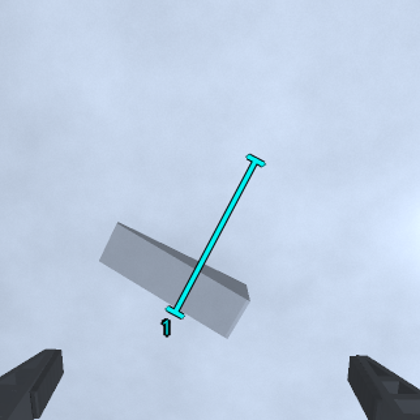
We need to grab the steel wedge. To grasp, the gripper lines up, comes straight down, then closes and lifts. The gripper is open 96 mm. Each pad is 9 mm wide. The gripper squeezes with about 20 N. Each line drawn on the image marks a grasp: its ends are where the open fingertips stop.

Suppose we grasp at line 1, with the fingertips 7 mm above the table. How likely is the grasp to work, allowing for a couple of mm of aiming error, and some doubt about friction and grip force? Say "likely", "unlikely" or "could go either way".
likely
